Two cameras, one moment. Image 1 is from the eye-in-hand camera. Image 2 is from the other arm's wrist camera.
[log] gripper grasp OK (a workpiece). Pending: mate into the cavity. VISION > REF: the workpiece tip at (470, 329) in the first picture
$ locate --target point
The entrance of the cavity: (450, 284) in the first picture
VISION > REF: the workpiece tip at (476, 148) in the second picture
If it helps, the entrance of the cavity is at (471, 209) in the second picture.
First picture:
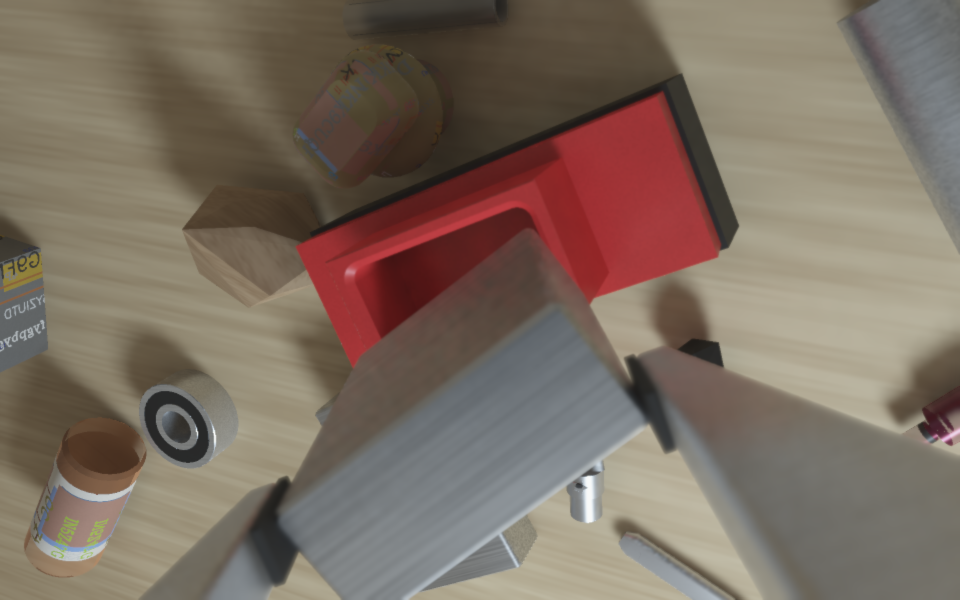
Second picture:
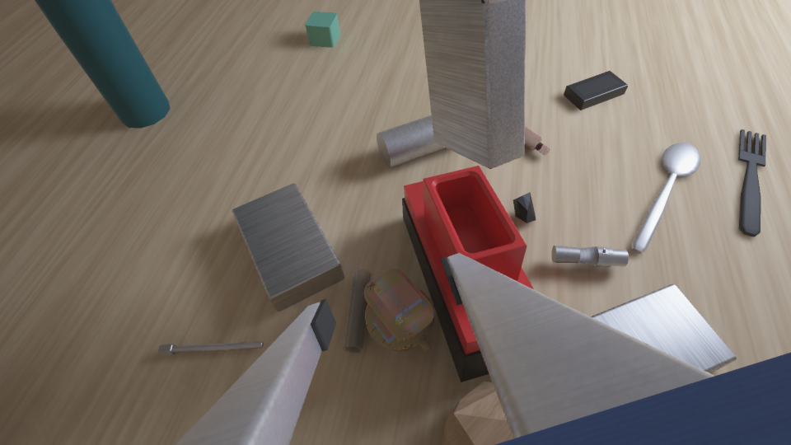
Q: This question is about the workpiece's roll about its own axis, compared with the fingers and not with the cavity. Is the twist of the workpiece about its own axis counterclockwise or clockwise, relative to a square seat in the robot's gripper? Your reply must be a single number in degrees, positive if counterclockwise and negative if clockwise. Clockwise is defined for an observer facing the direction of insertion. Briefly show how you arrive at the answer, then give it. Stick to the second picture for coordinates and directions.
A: Across its tip, its midline runs from (460, 154) to (491, 143)
Square in the fingers, that would run from (457, 152) to (494, 145)
So it's rolled about 18° counterclockwise
So: +18
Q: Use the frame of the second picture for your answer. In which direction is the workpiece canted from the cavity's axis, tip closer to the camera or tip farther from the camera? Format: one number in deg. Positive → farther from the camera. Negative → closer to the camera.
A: -17
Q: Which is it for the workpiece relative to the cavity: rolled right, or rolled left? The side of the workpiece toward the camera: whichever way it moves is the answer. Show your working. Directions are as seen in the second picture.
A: Across its tip, its midline runs from (460, 154) to (491, 143)
Matched to the cavity, that would run from (458, 153) to (494, 144)
So it's rolled about 15° right
So: right
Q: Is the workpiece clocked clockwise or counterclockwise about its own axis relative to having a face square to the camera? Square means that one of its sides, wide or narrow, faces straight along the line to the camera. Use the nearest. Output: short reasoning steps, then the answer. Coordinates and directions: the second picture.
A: Across its tip, its midline runs from (460, 154) to (491, 143)
Square to the camera, that would run from (456, 150) to (495, 147)
So it's rolled about 36° counterclockwise
So: counterclockwise
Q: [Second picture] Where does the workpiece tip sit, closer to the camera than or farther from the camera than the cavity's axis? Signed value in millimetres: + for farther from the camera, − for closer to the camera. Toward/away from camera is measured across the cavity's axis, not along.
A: +15.5
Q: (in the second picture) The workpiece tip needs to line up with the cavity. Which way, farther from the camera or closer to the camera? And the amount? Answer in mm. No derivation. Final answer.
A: 15.5 mm closer
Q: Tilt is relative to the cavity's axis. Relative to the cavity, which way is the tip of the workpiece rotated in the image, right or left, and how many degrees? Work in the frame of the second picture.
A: Right, 8 degrees
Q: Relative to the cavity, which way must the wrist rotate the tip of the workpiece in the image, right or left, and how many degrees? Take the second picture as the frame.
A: Left, 8 degrees
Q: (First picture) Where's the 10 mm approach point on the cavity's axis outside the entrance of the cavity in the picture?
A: (437, 296)
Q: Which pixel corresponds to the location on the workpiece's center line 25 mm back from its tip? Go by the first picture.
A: (468, 358)
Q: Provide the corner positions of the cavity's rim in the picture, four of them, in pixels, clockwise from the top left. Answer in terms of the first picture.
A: (346, 273), (523, 204), (562, 297), (385, 356)
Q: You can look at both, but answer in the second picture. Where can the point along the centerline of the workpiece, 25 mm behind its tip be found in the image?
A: (473, 102)
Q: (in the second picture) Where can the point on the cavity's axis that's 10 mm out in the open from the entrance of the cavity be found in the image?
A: (472, 196)
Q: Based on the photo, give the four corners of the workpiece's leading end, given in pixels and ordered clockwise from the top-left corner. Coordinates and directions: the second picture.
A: (435, 142), (464, 132), (523, 156), (490, 169)
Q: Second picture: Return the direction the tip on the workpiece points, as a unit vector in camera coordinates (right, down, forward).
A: [0.15, 0.84, 0.52]
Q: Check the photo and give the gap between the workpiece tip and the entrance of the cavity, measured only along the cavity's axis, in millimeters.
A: 30.4
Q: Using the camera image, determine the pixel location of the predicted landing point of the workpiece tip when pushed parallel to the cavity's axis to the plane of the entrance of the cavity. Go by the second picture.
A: (472, 189)
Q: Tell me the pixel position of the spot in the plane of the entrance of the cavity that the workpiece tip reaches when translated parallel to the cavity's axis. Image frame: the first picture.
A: (506, 290)
